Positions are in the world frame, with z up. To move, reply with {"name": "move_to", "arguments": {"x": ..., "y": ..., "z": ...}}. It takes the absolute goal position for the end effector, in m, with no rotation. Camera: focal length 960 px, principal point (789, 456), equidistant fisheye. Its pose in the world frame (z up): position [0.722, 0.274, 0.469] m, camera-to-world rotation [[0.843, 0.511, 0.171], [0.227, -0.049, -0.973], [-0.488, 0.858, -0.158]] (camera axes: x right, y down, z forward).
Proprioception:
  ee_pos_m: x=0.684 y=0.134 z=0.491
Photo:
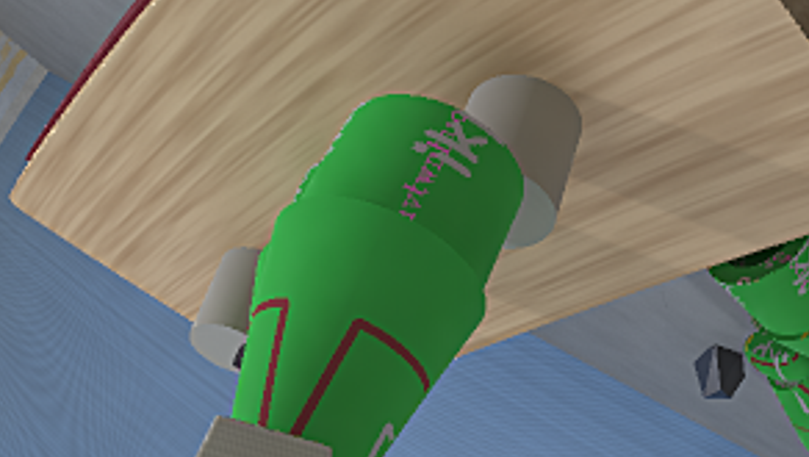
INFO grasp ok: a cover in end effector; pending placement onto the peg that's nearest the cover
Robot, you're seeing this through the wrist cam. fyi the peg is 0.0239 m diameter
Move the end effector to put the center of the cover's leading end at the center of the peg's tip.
{"name": "move_to", "arguments": {"x": 0.695, "y": 0.123, "z": 0.490}}
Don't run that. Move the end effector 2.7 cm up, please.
{"name": "move_to", "arguments": {"x": 0.684, "y": 0.134, "z": 0.518}}
